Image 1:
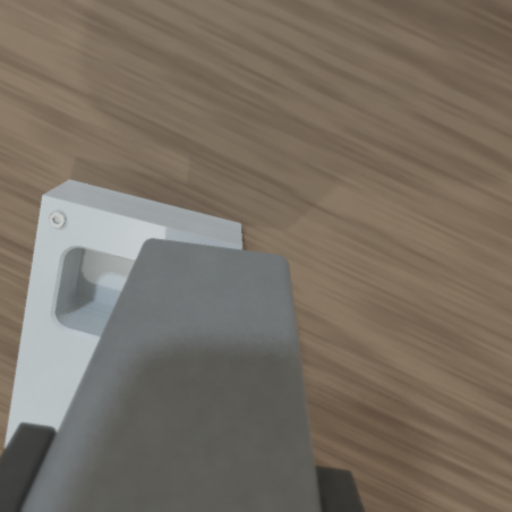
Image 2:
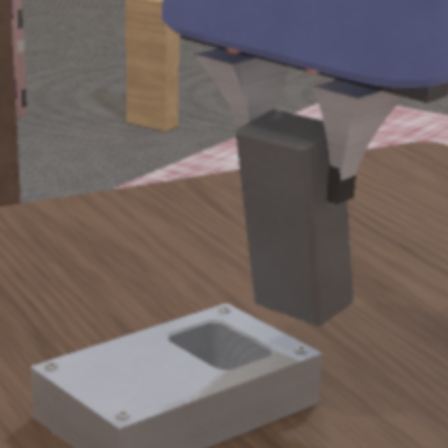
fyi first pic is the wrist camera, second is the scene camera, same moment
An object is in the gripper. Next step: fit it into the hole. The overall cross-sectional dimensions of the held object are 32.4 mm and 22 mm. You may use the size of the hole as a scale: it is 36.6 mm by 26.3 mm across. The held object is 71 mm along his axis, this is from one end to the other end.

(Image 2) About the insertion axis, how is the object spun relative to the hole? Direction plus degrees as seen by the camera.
CCW 8°
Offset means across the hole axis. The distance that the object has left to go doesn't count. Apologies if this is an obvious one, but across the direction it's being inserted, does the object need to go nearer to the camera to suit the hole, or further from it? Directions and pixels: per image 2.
further
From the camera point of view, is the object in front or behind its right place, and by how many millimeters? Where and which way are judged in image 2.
In front, 2.3 mm
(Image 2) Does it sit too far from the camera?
No.
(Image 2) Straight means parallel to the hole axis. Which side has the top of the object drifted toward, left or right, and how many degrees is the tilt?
Left, 7°
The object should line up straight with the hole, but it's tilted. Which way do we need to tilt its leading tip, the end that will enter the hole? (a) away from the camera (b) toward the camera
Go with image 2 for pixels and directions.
b
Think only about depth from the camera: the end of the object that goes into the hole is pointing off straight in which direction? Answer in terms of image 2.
Away from the camera
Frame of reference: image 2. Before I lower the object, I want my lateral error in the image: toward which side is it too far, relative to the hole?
The right.
